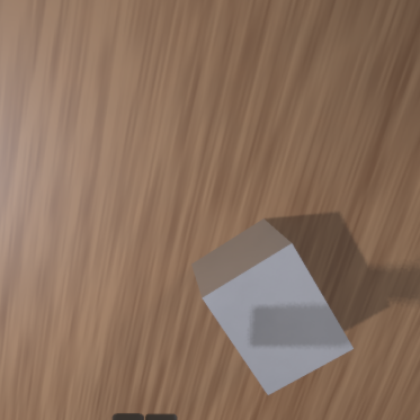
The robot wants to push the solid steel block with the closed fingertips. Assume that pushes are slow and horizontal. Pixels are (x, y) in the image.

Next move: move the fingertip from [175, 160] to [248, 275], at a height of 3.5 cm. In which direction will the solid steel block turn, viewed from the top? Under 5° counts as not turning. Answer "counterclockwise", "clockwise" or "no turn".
no turn
